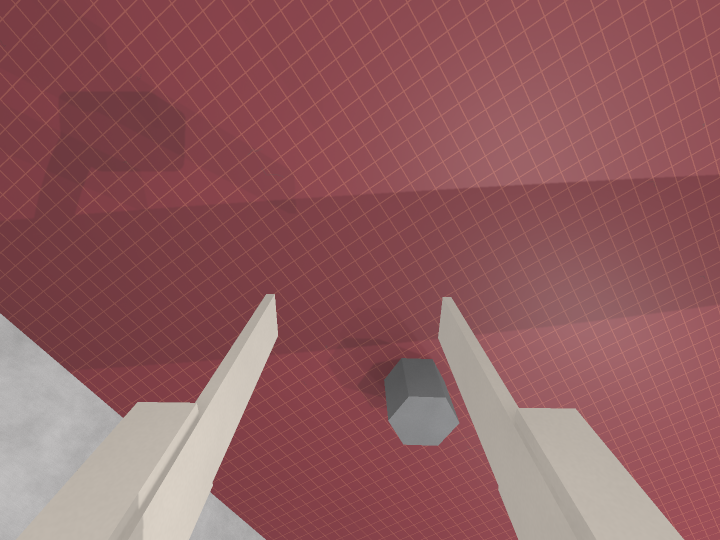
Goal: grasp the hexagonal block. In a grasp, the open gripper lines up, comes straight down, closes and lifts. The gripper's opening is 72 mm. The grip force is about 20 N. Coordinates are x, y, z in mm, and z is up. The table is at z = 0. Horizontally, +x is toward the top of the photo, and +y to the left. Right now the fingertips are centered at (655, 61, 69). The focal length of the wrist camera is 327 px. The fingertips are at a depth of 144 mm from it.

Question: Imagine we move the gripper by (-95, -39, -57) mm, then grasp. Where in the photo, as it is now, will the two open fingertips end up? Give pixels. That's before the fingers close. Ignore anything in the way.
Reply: (362, 396) and (464, 398)

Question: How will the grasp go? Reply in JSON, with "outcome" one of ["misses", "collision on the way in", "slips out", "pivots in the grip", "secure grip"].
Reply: {"outcome": "secure grip"}
